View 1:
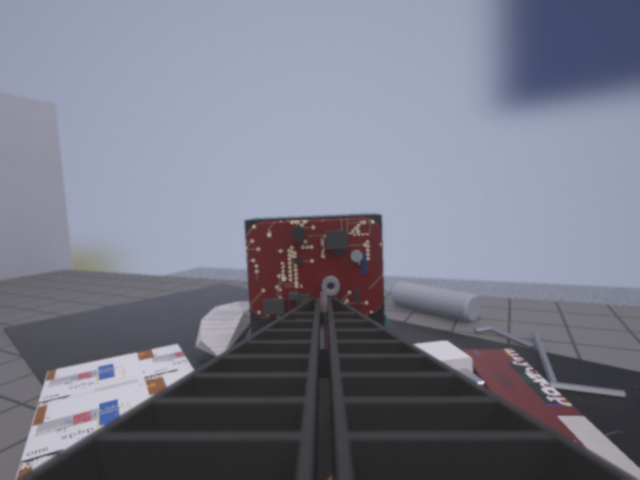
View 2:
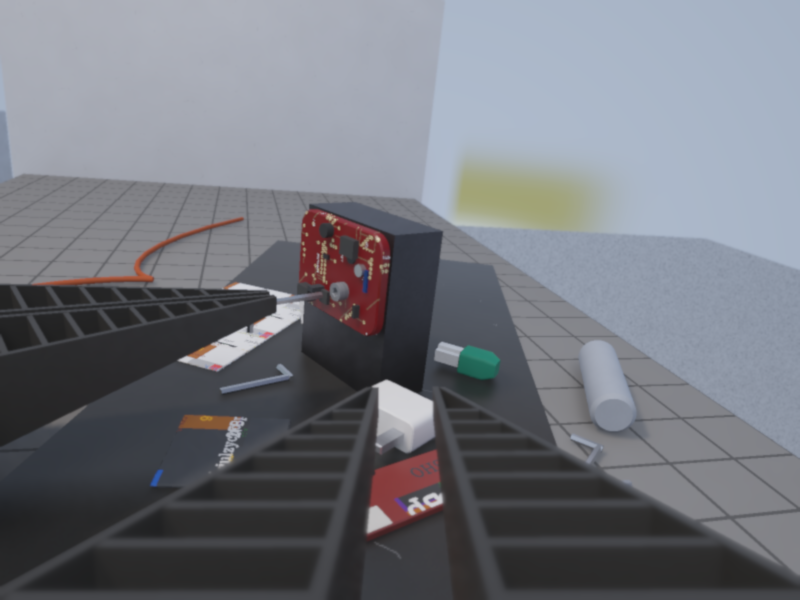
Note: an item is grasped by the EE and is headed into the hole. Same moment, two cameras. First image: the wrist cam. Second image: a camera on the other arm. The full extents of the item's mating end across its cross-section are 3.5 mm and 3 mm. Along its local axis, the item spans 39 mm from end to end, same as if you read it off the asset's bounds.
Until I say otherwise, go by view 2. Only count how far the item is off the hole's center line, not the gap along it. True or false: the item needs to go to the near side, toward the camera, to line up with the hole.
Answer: True
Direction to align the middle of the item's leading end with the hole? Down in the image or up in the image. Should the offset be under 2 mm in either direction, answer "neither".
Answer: neither
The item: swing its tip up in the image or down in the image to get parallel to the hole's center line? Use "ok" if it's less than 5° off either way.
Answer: ok
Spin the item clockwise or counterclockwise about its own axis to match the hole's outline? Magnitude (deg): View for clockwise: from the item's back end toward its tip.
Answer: Can't tell exactly from this view: somewhere between 12° clockwise and 21° counterclockwise. A closer look or another angle would help.
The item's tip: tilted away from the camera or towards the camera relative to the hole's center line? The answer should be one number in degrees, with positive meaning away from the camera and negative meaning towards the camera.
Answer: 0
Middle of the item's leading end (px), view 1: (323, 293)
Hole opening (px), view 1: (330, 286)
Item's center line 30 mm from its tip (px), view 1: (323, 310)
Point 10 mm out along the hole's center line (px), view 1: (331, 291)
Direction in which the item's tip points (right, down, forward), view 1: [0.01, -0.09, 1.00]
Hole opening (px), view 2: (334, 292)
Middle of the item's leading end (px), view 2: (321, 295)
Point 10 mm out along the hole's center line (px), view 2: (317, 294)
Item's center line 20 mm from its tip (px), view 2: (285, 300)
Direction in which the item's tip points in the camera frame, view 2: [0.76, -0.13, 0.64]
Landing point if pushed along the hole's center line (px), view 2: (330, 293)
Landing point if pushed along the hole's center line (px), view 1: (323, 291)
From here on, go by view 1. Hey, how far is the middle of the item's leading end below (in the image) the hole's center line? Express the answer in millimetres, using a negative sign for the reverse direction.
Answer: 2
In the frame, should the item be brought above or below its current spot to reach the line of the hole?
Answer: Above
